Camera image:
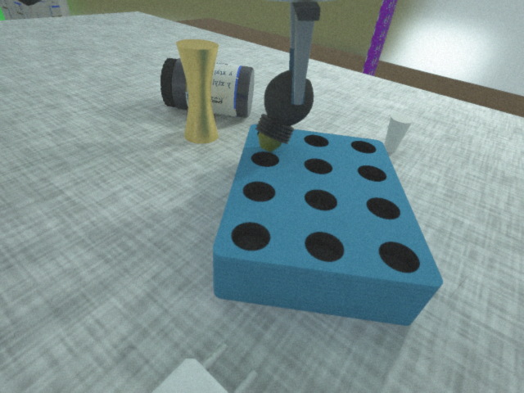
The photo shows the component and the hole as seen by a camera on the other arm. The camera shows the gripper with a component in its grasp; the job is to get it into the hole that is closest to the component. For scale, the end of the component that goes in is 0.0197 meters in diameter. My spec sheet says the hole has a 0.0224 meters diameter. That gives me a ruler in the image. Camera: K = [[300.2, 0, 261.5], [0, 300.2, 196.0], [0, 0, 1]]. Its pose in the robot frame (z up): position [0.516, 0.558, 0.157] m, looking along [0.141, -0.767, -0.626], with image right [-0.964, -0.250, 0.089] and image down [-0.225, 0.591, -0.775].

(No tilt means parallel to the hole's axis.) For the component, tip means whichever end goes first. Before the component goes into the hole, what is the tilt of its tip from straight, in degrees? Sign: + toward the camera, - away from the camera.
+20°
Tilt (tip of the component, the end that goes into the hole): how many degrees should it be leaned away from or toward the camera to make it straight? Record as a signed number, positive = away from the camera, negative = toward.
20°
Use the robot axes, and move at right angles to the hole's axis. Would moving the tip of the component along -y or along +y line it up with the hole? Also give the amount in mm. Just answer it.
+y, 8.4 mm
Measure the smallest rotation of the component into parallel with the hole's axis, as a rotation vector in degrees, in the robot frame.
[-22, 15, 0]
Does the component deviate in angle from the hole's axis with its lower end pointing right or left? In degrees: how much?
Left, 18 degrees
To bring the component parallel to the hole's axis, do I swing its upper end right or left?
Left
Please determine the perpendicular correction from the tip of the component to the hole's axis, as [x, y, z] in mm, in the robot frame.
[-2.1, 8.4, 0.0]
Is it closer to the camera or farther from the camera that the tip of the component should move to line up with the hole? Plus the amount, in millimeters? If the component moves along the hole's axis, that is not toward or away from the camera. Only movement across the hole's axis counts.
Closer, 8.7 mm
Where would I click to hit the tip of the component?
(265, 149)
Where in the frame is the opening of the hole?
(265, 159)
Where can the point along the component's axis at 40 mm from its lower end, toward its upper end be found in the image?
(287, 101)
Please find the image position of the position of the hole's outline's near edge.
(264, 166)
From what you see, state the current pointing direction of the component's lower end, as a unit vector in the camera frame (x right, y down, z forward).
[-0.41, 0.86, 0.31]
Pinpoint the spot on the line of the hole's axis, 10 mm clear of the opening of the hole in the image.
(266, 147)
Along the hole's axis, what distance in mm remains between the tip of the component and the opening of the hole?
3.9 mm
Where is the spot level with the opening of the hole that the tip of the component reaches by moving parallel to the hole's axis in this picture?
(265, 153)
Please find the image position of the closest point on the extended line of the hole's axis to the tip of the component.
(265, 154)
